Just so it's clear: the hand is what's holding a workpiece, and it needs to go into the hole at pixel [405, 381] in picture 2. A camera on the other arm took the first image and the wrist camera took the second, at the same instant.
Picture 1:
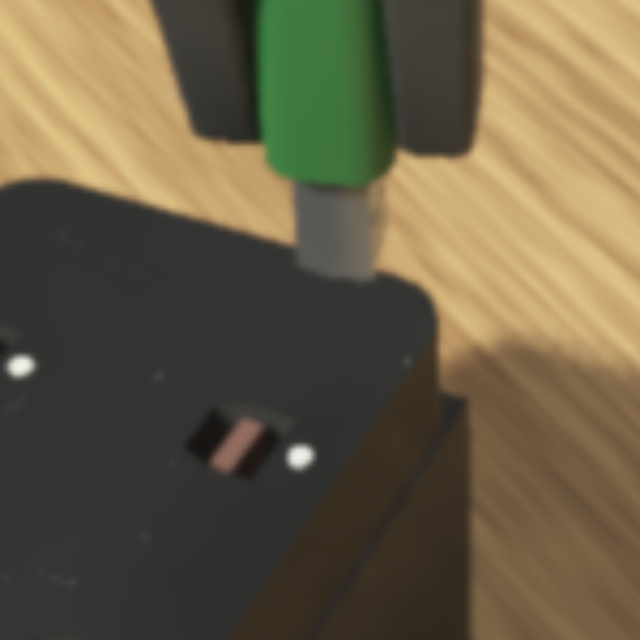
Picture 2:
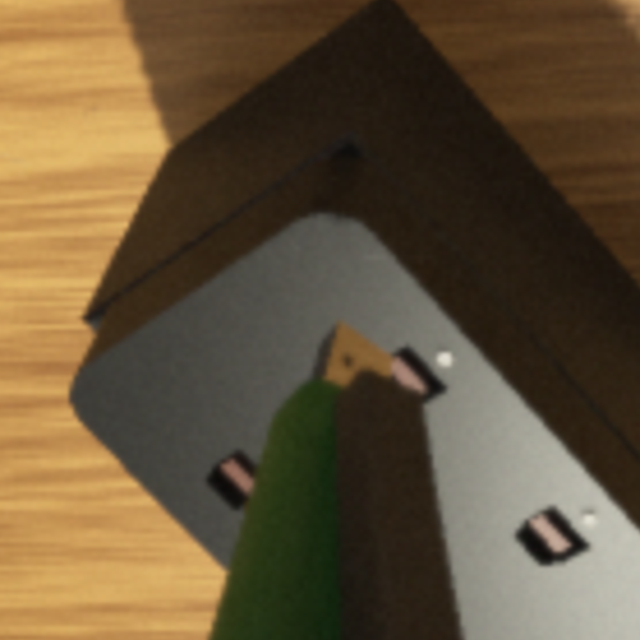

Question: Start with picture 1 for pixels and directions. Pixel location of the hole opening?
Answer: (236, 437)
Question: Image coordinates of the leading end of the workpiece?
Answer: (341, 252)
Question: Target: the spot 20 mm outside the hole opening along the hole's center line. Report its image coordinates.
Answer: (214, 274)
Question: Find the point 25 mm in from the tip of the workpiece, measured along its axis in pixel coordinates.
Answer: (330, 16)
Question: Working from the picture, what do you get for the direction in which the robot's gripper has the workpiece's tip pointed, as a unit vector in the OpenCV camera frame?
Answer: [0.01, 0.72, 0.70]
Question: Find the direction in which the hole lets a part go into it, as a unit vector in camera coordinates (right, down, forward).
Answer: [0.03, 0.70, 0.72]
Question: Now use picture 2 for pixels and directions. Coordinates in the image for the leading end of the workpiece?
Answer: (350, 357)
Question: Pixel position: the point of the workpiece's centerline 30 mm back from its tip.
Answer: (304, 565)
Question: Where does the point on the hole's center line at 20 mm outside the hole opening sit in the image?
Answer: (391, 502)
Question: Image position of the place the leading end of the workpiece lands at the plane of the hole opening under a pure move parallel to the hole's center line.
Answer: (362, 288)
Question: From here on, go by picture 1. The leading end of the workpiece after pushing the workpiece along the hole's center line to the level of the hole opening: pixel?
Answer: (348, 354)
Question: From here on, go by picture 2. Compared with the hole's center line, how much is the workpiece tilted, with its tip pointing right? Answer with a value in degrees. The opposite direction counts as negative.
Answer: 1.3
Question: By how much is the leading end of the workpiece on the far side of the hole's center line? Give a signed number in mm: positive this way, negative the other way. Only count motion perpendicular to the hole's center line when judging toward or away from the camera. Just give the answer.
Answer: -13.3
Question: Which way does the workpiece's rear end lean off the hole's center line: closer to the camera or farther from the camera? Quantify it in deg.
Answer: closer, 1.3°
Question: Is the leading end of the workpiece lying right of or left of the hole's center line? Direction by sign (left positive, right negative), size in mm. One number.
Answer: 7.5
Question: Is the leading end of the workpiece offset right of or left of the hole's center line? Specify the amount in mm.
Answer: left, 7.5 mm
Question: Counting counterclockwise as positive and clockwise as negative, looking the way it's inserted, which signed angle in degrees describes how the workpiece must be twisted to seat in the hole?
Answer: -16.0°
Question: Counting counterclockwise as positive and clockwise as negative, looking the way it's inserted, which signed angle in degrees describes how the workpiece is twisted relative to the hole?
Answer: 16.0°
